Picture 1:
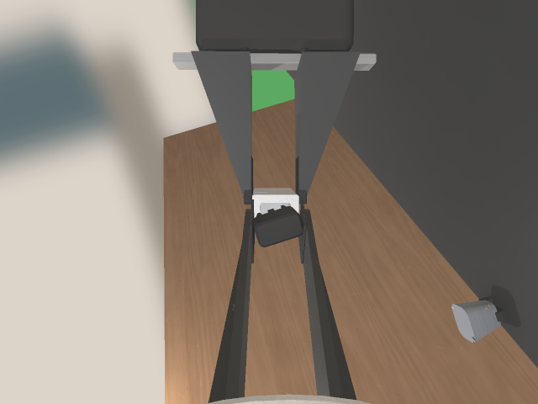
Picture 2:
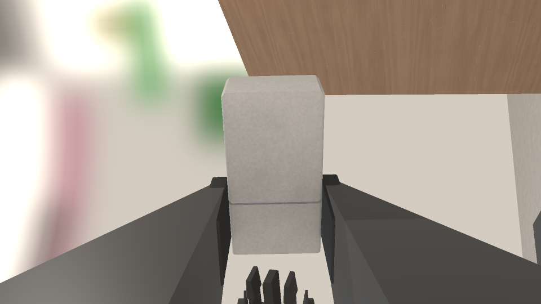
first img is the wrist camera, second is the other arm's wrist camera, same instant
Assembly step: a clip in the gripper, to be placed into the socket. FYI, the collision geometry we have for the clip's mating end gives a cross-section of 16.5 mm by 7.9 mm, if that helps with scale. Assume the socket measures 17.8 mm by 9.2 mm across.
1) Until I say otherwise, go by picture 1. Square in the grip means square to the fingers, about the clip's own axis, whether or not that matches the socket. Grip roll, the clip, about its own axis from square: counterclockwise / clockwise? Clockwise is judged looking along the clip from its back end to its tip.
Counterclockwise
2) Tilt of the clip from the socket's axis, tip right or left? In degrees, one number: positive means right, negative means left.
-3
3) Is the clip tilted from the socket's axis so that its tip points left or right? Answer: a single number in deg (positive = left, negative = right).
3
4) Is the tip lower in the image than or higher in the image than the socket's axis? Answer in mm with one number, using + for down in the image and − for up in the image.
0.5
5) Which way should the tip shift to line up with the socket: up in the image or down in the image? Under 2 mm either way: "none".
none
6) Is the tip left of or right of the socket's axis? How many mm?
2.2 mm left
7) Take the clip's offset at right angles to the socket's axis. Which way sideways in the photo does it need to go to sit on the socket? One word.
right
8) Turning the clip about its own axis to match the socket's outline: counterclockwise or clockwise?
Clockwise
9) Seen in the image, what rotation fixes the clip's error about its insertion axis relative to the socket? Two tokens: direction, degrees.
clockwise 17
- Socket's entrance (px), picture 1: (275, 210)
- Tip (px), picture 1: (272, 216)
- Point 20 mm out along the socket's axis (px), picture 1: (276, 216)
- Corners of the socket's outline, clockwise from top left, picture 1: (259, 202), (291, 202), (290, 218), (259, 218)
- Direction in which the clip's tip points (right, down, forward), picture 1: [-0.07, -0.12, 0.99]
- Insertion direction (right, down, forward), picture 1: [-0.02, -0.12, 0.99]
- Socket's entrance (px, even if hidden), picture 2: (276, 236)
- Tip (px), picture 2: (270, 276)
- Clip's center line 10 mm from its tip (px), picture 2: (272, 299)
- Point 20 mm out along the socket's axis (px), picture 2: (277, 285)
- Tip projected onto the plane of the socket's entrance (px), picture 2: (269, 235)
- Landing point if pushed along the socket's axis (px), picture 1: (271, 211)
